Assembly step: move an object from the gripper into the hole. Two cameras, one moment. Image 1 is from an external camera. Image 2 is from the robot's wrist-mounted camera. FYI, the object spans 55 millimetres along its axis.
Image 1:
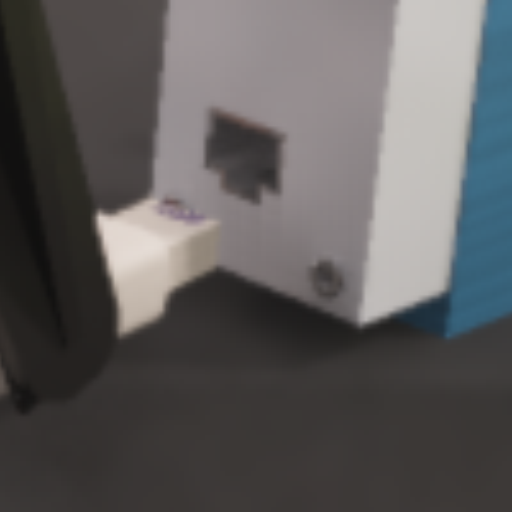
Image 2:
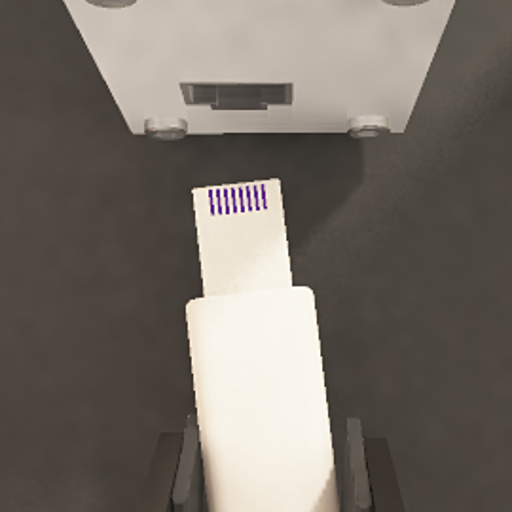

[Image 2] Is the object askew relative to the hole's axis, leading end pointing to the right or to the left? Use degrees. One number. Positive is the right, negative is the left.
-6.7

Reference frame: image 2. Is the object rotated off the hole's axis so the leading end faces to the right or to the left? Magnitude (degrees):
left, 6.7°

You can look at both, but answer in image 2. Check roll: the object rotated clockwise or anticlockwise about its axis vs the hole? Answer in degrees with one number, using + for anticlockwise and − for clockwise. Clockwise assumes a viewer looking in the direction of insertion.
-0.7

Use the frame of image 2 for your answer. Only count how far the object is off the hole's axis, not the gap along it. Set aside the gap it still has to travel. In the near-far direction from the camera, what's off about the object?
It's too far from the camera.

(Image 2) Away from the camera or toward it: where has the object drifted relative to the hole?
Away from it
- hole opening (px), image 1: (244, 151)
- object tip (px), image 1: (184, 232)
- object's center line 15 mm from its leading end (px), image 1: (118, 263)
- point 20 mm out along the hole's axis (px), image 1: (143, 186)
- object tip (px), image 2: (236, 189)
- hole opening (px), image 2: (237, 93)
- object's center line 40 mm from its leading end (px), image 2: (271, 484)
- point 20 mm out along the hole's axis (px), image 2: (237, 248)
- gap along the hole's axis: 10.2 mm
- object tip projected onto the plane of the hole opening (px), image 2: (236, 115)
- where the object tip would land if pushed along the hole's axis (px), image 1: (235, 213)

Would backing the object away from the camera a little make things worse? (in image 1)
Yes

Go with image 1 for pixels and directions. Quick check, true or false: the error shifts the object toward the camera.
False

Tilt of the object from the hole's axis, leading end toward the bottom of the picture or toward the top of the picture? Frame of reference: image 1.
up
